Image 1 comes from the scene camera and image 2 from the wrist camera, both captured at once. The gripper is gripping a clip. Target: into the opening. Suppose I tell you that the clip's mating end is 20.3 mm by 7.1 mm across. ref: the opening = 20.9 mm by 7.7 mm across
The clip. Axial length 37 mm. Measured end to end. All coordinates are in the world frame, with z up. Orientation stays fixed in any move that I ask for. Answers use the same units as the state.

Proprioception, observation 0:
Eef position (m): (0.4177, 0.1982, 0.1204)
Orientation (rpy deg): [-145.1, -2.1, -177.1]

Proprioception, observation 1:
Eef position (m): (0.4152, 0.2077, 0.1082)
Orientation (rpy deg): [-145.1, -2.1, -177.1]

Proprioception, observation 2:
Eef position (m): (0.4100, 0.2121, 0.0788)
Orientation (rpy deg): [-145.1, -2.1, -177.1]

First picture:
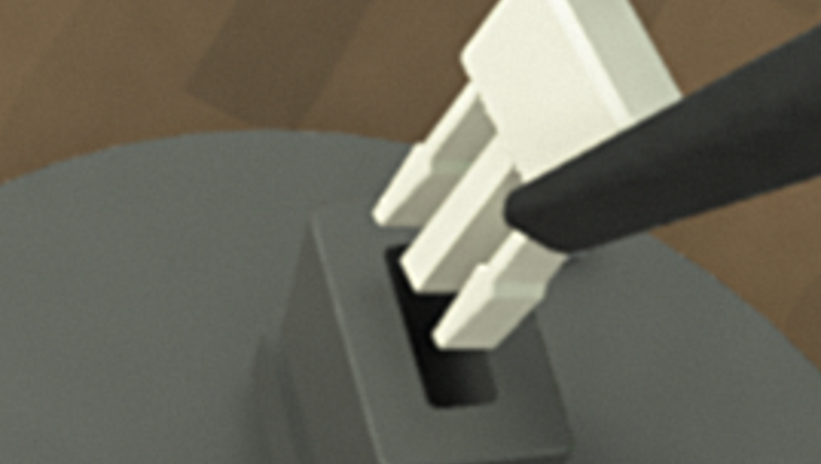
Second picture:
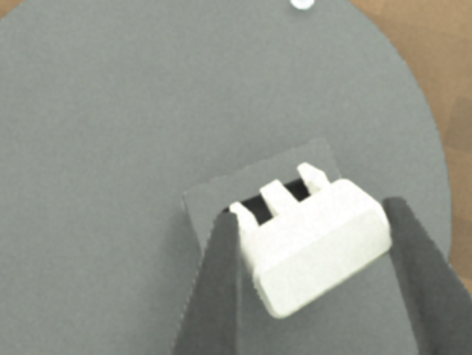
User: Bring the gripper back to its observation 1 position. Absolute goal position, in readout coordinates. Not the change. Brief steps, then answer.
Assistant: Now at (0.4100, 0.2121, 0.0788)
Move by (0.0052, -0.0044, 0.0294)
x: 0.4100 + 0.0052 = 0.4152
y: 0.2121 - 0.0044 = 0.2077
z: 0.0788 + 0.0294 = 0.1082
So: (0.4152, 0.2077, 0.1082)
